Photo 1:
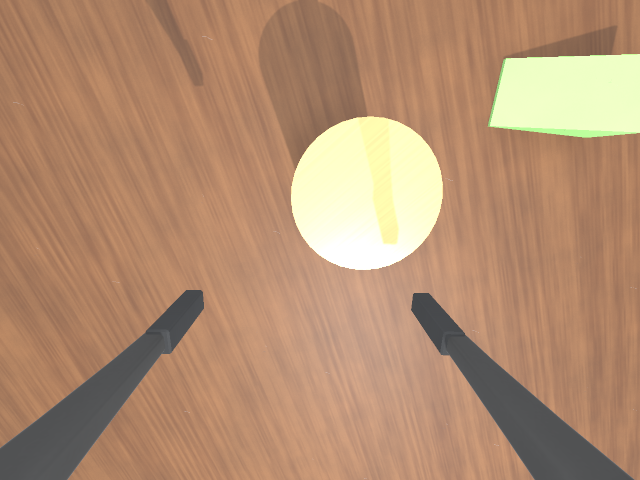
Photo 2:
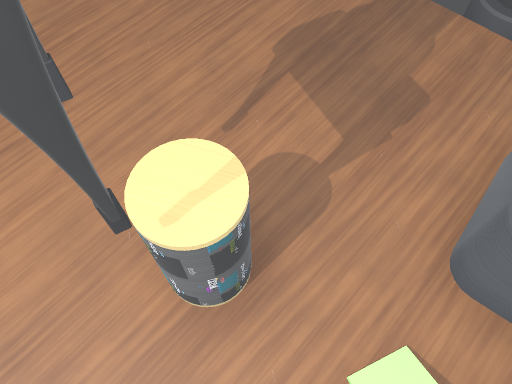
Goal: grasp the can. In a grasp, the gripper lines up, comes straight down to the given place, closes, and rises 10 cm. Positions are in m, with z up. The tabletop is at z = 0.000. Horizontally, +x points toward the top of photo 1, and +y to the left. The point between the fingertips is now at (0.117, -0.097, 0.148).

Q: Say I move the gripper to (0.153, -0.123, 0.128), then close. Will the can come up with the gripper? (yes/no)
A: no
